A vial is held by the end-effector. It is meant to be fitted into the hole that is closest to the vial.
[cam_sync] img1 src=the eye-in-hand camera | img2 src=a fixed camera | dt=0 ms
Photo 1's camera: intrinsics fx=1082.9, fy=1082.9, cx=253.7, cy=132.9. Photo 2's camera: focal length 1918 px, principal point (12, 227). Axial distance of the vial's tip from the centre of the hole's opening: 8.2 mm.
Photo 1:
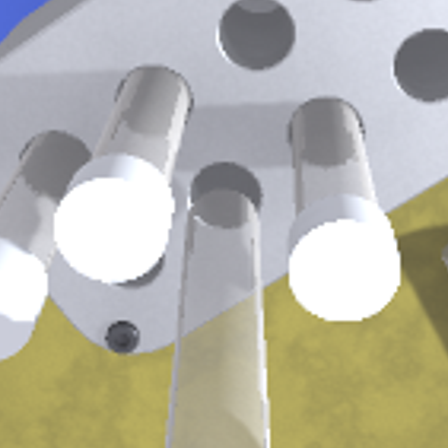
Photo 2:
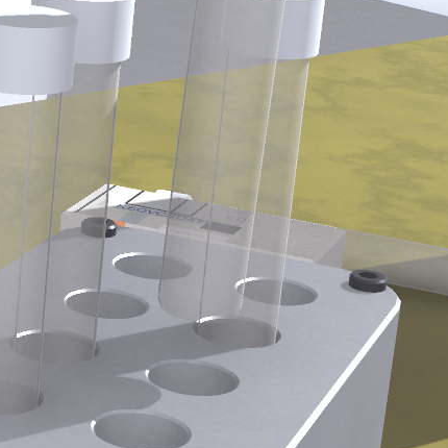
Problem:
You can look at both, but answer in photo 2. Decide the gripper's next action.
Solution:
It's lined up and straight, so guide it straight in.
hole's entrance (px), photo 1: (225, 196)
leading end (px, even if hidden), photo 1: (222, 218)
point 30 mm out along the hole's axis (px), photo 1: (214, 297)
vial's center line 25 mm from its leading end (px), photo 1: (220, 308)
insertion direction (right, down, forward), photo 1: [0.02, -0.34, 0.94]
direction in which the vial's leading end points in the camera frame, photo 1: [-0.02, -0.33, 0.94]
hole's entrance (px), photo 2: (192, 377)
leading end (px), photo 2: (198, 309)
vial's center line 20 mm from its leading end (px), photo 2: (221, 139)
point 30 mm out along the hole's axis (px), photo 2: (219, 123)
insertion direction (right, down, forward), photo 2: [-0.07, 0.95, 0.31]
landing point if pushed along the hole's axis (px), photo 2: (191, 376)
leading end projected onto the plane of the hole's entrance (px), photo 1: (225, 195)
